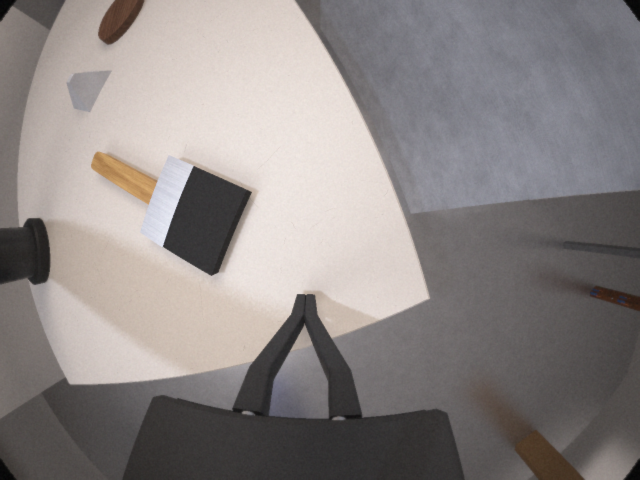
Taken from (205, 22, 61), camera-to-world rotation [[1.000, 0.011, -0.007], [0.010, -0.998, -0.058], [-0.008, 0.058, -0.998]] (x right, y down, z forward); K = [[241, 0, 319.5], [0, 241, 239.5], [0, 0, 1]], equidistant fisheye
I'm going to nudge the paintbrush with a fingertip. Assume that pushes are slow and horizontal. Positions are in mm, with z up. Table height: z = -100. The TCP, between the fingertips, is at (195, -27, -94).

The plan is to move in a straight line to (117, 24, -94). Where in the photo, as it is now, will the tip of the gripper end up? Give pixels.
(197, 224)

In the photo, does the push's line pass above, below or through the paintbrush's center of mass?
Through it

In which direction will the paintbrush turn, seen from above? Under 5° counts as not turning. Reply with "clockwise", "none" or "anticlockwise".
none
